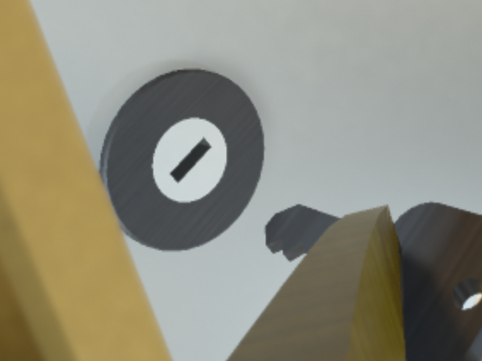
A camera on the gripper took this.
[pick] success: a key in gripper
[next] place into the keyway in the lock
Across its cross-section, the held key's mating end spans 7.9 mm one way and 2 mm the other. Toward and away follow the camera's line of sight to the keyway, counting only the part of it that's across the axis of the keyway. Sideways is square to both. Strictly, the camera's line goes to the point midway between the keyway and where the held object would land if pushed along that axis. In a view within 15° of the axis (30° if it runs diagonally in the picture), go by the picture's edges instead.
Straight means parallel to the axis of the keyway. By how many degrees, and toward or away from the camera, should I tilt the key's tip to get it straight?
2 degrees, away from the camera.

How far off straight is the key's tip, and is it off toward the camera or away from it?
2°, toward the camera

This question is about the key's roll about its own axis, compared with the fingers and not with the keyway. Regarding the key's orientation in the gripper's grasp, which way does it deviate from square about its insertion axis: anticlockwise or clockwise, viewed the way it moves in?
Anticlockwise

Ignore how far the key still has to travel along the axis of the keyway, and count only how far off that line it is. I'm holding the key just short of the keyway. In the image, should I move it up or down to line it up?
up

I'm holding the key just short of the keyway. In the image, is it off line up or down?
down

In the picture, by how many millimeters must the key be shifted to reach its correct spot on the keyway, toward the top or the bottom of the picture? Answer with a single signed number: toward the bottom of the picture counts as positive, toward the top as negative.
-5.4 mm

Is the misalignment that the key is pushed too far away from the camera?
Yes

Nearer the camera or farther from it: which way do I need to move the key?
Nearer the camera.

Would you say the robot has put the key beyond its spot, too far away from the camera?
Yes
